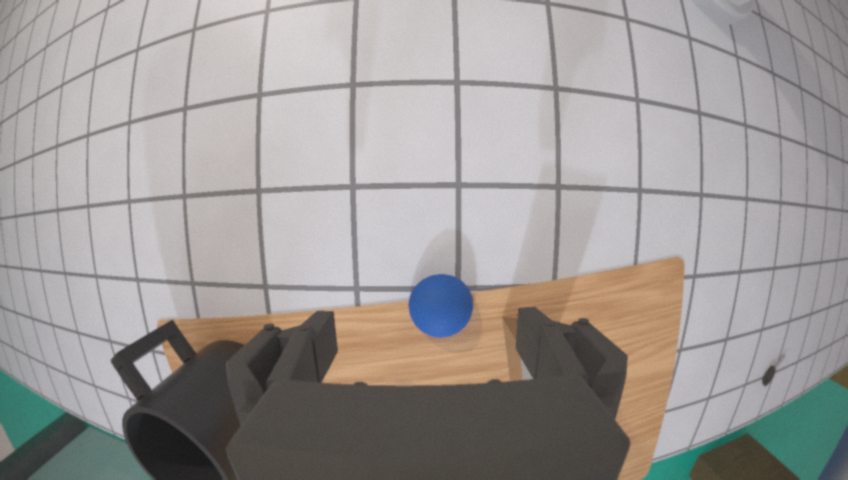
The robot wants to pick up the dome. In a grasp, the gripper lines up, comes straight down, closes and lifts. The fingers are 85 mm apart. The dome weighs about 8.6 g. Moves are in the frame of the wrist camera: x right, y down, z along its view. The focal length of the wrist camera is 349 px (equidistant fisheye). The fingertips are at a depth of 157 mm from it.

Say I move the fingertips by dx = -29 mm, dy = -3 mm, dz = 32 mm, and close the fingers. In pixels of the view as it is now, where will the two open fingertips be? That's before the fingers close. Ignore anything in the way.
(301, 309) and (450, 310)

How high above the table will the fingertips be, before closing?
12 mm

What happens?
A finger hits the dome on the way in.

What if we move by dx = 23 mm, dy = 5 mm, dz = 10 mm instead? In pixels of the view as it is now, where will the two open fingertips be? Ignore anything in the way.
(386, 338) and (553, 331)

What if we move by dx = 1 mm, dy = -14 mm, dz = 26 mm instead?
(348, 294) and (507, 291)
